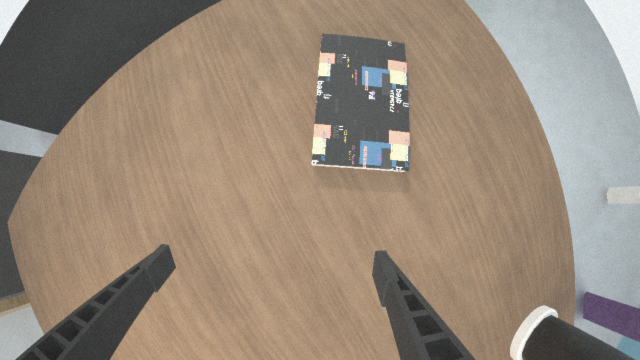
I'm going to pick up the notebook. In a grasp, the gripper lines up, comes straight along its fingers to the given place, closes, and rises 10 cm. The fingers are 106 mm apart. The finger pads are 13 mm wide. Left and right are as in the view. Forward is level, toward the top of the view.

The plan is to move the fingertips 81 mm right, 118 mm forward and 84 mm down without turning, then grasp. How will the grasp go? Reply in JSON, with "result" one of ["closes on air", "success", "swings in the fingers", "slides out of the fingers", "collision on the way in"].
{"result": "collision on the way in"}

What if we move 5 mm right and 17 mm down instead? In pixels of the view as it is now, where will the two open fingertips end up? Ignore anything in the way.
[193, 251] and [374, 254]

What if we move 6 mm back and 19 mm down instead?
[190, 258] and [365, 264]

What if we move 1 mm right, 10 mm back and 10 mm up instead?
[165, 278] and [378, 289]

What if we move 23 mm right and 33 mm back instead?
[215, 317] and [410, 317]

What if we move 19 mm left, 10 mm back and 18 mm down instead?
[166, 261] and [332, 272]

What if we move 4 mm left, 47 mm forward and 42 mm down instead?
[199, 176] and [353, 174]

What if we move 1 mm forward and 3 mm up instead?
[170, 255] and [374, 262]

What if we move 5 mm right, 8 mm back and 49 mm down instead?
[216, 252] and [365, 254]
